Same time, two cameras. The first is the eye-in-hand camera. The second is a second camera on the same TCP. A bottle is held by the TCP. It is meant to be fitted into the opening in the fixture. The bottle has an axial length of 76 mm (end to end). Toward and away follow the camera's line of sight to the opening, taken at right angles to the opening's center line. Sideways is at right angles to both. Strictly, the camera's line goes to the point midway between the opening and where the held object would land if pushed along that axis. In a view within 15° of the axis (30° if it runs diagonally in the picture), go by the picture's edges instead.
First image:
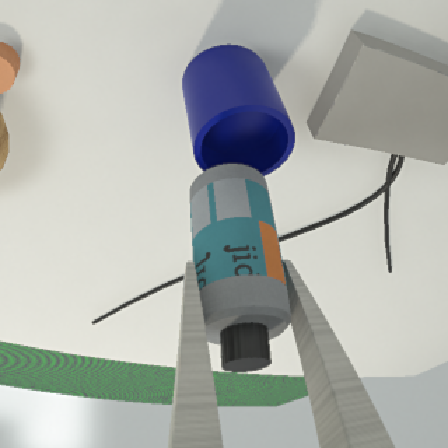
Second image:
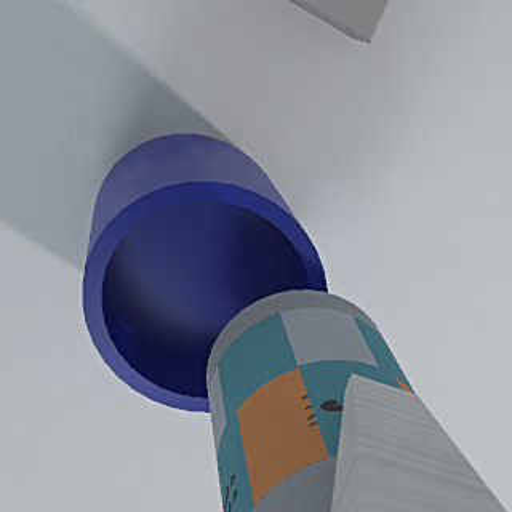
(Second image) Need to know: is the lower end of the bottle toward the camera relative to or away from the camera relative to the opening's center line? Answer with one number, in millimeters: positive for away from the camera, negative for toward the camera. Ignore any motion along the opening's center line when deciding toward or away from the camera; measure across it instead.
+13.9
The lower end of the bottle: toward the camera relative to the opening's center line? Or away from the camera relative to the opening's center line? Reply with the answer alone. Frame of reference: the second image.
away
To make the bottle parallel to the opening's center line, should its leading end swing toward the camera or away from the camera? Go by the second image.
away
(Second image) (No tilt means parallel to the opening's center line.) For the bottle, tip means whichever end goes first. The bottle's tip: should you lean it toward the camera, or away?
away
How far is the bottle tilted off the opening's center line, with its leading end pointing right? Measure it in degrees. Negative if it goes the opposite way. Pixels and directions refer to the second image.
+2
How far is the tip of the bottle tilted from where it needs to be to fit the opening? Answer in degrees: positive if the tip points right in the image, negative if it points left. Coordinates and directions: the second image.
+2°
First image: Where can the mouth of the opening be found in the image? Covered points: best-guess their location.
[245, 146]
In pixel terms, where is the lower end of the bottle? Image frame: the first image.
[228, 188]
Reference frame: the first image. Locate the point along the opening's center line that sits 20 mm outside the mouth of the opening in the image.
[255, 183]
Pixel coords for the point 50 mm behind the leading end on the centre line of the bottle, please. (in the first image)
[240, 295]
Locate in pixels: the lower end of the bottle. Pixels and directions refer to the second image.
[298, 371]
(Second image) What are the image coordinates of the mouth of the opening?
[210, 306]
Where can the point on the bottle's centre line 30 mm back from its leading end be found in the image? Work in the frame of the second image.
[329, 464]
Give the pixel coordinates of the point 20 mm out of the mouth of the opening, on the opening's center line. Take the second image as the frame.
[221, 350]
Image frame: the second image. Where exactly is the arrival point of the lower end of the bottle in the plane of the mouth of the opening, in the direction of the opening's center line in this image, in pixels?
[291, 354]
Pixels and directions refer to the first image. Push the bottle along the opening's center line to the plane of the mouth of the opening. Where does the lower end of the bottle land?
[225, 175]
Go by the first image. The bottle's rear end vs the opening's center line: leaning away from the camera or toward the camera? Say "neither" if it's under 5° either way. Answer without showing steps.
neither
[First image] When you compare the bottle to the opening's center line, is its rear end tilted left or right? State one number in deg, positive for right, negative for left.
-3
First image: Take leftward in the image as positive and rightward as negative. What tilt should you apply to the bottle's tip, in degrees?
3°
